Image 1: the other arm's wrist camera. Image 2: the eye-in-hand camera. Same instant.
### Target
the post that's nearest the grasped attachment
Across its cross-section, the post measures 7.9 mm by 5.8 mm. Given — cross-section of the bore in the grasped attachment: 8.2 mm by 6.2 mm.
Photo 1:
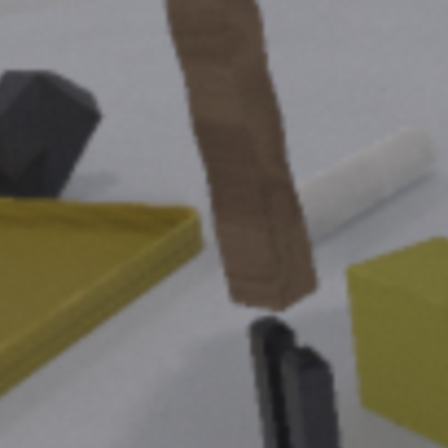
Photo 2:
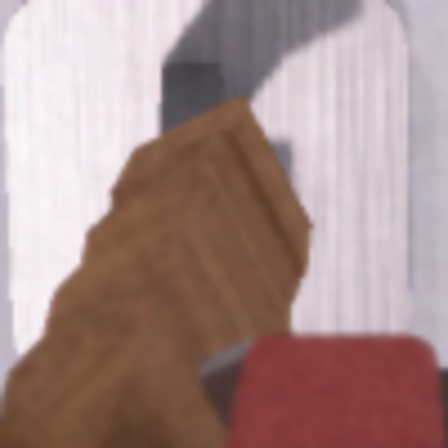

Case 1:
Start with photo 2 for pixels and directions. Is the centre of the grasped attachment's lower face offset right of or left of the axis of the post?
Right

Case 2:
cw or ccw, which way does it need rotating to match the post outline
cw

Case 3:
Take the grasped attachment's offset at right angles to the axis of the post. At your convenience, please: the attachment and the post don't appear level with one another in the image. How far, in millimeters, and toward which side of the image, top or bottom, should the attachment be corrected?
Toward the bottom, 1 mm

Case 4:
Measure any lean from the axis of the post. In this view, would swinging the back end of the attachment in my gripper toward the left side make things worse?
Yes

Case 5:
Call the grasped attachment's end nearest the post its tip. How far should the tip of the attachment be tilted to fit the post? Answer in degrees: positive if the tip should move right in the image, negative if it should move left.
-5.1°
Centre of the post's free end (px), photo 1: (270, 320)
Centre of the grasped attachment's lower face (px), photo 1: (275, 296)
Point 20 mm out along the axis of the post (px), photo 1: (255, 206)
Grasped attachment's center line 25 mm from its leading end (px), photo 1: (244, 156)
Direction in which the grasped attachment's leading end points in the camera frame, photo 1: [0.15, 0.92, 0.37]
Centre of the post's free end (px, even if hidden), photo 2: (198, 198)
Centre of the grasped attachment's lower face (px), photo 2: (222, 190)
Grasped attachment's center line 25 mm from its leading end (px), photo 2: (197, 266)
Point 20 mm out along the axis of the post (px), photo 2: (202, 255)
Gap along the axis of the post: 3 mm
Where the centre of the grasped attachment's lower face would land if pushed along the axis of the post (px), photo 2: (221, 182)
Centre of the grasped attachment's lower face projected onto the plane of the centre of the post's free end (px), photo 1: (278, 316)
